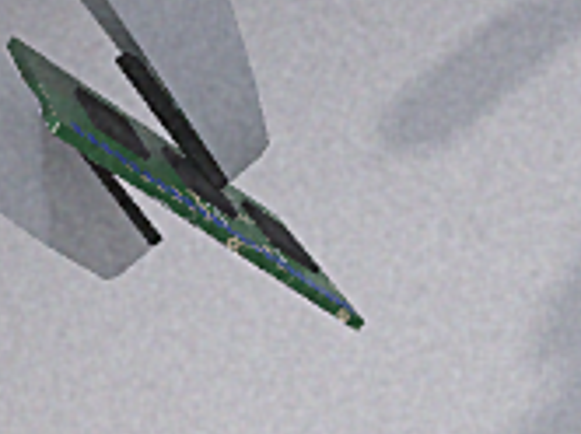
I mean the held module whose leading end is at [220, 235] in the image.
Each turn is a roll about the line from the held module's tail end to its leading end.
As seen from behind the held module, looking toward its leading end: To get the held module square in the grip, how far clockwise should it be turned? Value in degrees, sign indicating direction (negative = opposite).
-18
